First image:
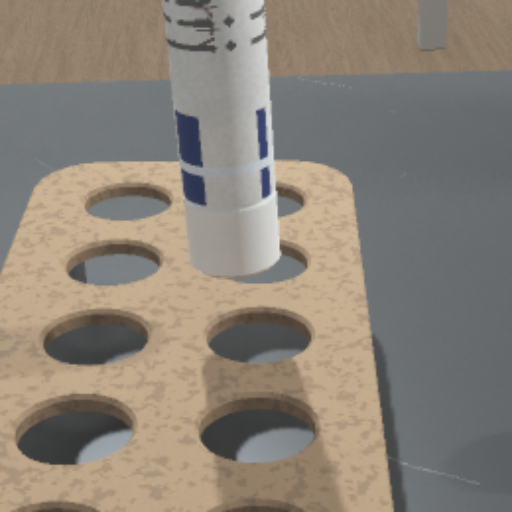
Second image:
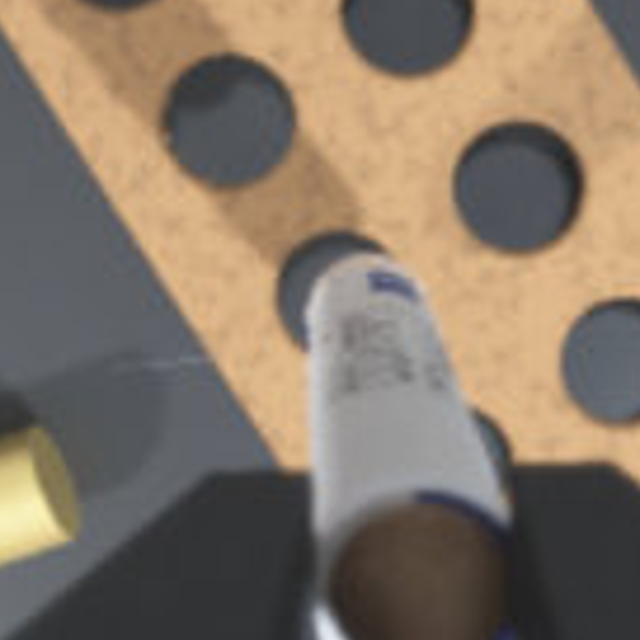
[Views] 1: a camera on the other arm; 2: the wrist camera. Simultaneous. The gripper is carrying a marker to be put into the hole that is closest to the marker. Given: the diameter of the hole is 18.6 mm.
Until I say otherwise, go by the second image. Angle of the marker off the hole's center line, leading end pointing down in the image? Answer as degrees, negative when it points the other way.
0
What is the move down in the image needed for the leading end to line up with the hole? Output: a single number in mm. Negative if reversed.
1
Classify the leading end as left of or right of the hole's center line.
Right
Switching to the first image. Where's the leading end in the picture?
x=235, y=261
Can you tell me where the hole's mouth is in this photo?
x=258, y=333
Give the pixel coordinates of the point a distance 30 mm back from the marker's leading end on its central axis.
x=221, y=92
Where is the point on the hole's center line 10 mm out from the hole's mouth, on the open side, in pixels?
x=257, y=283
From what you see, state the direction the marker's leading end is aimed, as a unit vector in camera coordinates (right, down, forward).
[0.05, 0.86, 0.51]
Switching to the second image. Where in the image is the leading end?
x=368, y=311
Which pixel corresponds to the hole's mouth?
x=340, y=296
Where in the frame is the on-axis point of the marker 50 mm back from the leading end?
x=385, y=401
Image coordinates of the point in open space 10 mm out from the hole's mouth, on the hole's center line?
x=338, y=310
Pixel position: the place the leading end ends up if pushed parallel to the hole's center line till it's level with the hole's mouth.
x=370, y=293
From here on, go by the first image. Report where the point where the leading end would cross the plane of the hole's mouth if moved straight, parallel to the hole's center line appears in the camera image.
x=237, y=329
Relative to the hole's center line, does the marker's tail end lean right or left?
Left
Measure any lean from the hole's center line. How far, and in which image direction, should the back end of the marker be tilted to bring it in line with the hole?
3° to the right
